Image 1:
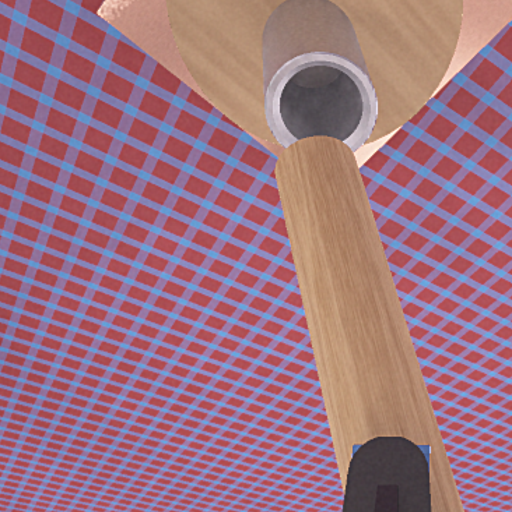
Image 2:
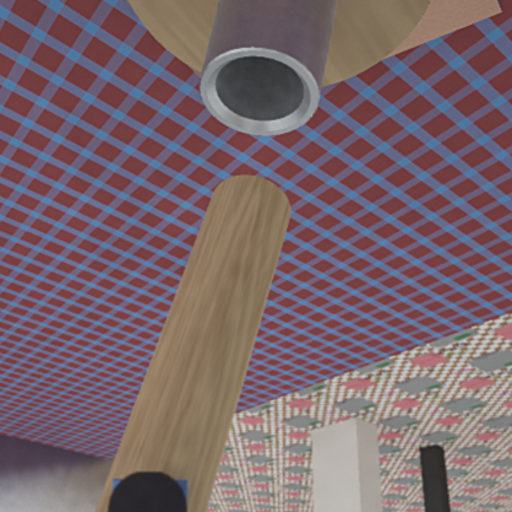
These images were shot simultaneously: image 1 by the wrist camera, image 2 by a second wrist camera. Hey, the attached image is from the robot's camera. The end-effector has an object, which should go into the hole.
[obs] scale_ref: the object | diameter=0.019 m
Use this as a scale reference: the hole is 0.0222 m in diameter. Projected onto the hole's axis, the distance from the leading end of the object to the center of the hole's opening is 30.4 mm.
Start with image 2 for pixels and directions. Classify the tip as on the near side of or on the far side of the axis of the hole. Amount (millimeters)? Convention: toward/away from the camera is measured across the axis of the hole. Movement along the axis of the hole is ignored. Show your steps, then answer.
Image 2: tip at (250, 207), hole at (257, 96)
Image 1: tip at (316, 169), hole at (322, 110)
Let g be the gap along the axis, d the offset away from image 2's camera, and s the offset to the right in image 2
s ≈ 3.9 mm
In image 2 it looks 23.3 mm out along the axis: 0.77 g + 0.64 d - 0.01 s = 23.3
In image 1 it looks 12.2 mm out along the axis: 0.41 g - 0.91 d - 0.08 s = 12.2
Solving: g = 30.4 mm, d = -0.1 mm
Answer: near side, 0.1 mm

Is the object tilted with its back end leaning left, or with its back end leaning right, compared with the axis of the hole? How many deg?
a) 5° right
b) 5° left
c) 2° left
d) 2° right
b

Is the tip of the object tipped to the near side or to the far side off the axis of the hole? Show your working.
If it were straight, the object would be seen about 59° from end-on
It's seen about 45° from end-on
Its back end leans 59 - 45 = 14° to the near side, so its tip points to the far side
Answer: far side
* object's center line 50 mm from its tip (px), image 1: (362, 347)
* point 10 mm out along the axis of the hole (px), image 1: (325, 127)
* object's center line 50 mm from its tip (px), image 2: (193, 384)
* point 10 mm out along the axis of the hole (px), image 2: (250, 131)
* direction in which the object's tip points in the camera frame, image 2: [0.29, -0.84, 0.46]
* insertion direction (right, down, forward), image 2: [0.21, -0.95, 0.23]
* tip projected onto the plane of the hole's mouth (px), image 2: (273, 98)
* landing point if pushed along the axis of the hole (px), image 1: (307, 112)

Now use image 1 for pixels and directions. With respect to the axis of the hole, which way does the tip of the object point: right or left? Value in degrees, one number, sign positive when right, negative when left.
-4

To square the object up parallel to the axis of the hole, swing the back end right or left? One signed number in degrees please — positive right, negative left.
-4
